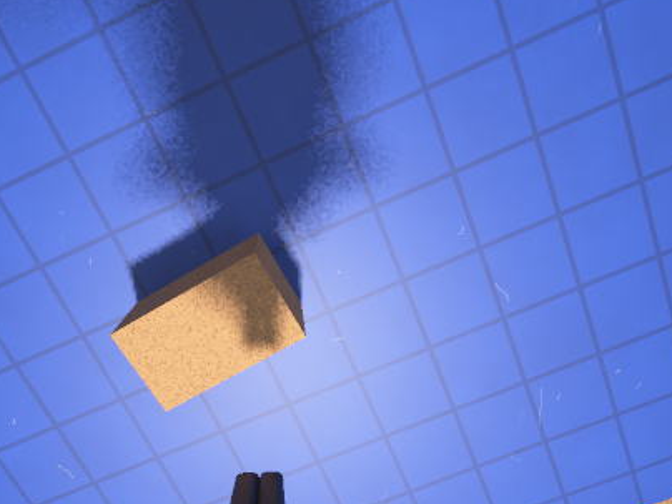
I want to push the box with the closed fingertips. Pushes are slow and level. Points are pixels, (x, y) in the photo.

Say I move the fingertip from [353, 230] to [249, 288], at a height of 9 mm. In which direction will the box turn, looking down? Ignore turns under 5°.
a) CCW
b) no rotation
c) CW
b
